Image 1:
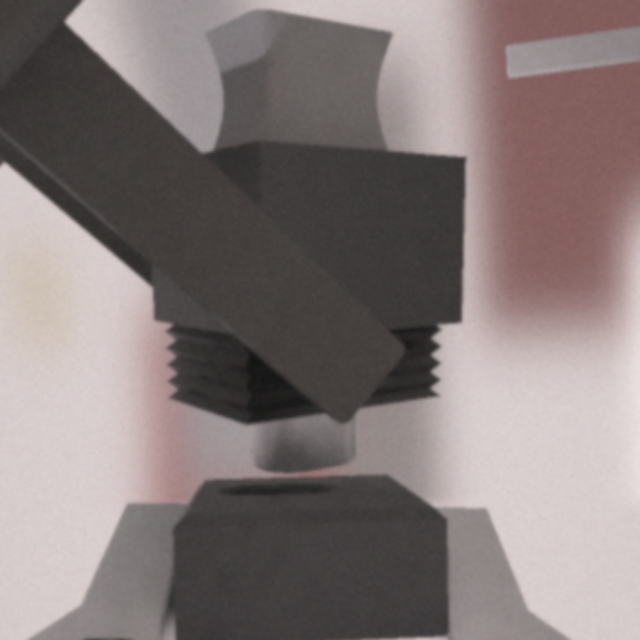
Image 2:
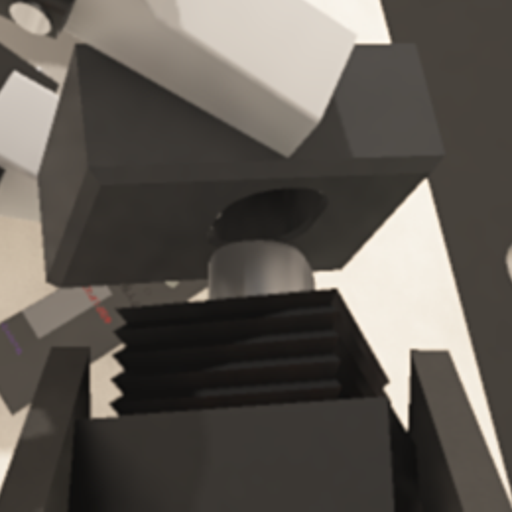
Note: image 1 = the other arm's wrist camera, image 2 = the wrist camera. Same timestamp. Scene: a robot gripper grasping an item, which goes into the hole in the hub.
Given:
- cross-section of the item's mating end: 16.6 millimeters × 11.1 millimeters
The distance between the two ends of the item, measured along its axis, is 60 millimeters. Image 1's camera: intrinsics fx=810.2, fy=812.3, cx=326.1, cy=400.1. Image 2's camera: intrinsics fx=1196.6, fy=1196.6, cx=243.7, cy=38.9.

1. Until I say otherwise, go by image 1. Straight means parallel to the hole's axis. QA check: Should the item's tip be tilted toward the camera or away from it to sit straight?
The tip should be tilted 10° toward the camera.
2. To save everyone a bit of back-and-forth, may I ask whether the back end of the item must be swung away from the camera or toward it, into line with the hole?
Away
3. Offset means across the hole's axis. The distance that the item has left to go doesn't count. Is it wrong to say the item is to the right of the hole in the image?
No
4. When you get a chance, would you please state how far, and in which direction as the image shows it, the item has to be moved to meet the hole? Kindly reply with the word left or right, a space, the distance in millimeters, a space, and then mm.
left 4.0 mm
